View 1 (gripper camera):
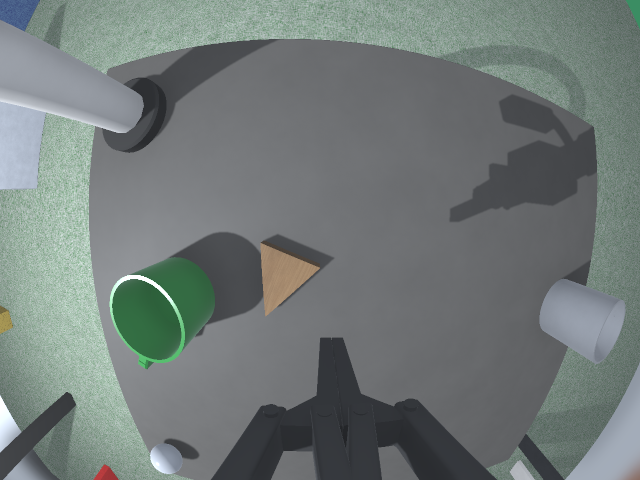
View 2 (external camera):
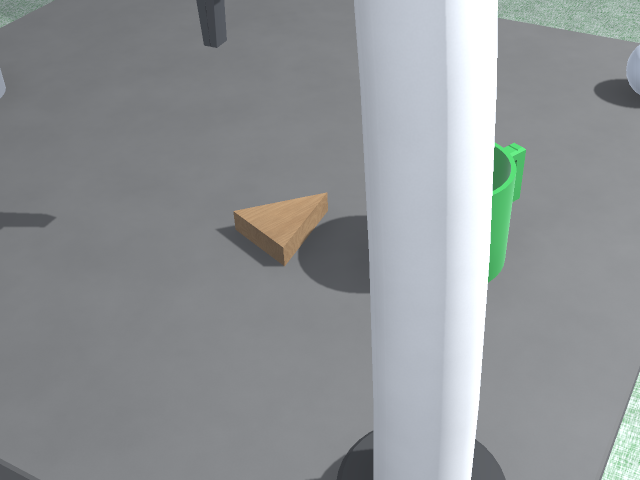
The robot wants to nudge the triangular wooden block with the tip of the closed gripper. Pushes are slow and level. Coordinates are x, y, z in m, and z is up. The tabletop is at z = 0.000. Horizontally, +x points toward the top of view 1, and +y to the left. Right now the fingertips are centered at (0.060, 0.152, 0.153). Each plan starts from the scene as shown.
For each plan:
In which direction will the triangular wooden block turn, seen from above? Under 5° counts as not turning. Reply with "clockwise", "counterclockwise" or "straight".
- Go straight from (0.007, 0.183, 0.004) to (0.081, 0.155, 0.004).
counterclockwise
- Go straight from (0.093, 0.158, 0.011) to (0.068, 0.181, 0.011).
straight
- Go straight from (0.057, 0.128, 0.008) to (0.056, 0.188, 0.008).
counterclockwise
